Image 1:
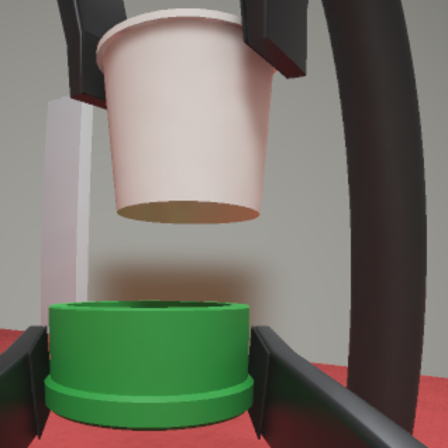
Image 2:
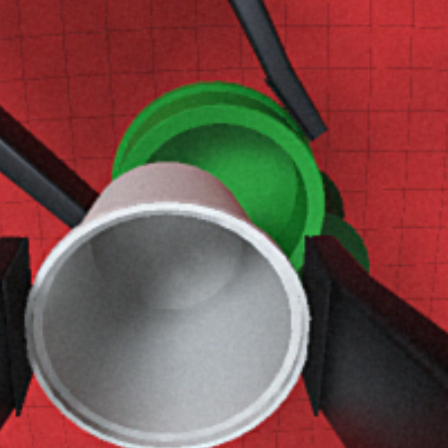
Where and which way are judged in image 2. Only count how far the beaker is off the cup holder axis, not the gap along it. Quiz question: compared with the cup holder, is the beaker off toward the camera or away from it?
Toward it

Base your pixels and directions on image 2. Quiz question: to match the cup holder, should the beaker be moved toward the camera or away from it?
Away from it

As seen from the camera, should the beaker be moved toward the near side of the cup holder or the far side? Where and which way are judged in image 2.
far

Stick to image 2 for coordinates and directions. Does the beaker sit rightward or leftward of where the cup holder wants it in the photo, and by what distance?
Leftward, 12 mm

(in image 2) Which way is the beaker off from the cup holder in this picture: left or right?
left

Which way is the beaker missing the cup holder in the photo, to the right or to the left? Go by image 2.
It's missing it to the left.
